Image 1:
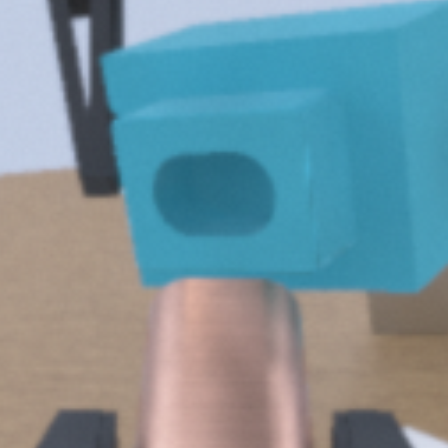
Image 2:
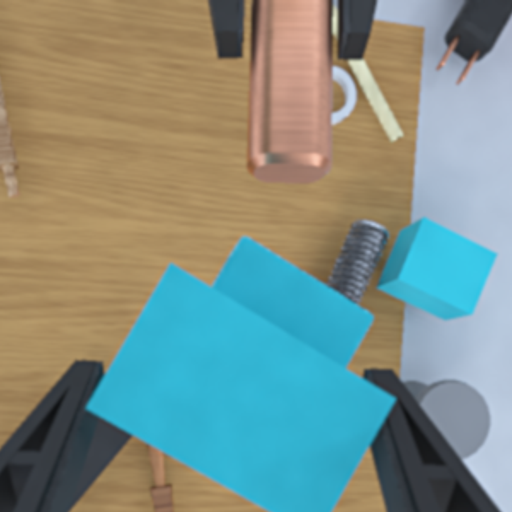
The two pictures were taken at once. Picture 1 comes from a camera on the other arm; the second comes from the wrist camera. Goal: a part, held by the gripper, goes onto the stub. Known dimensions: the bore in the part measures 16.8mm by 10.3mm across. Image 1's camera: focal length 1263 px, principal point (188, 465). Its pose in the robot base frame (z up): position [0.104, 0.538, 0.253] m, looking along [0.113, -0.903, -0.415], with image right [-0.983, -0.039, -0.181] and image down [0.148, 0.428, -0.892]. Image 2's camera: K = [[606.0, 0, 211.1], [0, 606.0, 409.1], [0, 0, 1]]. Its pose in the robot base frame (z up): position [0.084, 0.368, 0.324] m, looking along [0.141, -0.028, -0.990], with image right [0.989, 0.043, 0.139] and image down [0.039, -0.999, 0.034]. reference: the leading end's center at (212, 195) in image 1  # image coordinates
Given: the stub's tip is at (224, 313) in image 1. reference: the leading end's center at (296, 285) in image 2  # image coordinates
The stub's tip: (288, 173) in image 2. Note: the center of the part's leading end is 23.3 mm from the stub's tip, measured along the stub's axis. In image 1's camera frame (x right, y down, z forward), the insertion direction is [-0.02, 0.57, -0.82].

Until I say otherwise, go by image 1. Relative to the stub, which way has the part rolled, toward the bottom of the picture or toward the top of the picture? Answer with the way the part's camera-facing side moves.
up
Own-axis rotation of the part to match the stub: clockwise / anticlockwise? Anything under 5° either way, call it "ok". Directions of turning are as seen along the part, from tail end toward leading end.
anticlockwise
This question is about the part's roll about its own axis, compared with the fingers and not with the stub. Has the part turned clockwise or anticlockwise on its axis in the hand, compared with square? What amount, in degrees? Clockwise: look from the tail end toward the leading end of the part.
clockwise, 9°
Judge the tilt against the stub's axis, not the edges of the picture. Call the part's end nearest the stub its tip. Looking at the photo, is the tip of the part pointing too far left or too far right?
It's pointing too far left.
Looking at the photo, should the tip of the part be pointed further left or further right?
It should be pointed further right.
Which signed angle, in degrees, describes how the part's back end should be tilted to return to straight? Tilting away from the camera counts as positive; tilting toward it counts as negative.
-5°
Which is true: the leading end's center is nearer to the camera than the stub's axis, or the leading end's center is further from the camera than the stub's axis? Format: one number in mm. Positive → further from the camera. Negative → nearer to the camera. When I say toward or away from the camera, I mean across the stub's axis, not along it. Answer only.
-4
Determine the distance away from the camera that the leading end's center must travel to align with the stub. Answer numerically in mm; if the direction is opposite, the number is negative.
4
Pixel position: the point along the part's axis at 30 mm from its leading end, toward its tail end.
(317, 136)
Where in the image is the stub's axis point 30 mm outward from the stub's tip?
(224, 201)
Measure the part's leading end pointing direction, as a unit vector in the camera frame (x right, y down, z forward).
[-0.49, 0.43, -0.75]
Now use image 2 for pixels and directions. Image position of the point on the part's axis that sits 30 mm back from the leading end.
(212, 431)
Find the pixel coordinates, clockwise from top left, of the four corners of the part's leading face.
(243, 233), (377, 316), (339, 328), (227, 258)
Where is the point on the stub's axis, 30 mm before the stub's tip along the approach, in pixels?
(285, 327)
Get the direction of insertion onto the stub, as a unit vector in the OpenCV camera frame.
[0.04, -0.99, 0.14]
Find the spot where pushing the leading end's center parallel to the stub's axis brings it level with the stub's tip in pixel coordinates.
(298, 163)
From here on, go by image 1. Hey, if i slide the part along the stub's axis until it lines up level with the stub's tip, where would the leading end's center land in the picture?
(210, 282)
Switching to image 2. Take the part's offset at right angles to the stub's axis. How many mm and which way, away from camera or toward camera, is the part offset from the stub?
3 mm toward the camera.
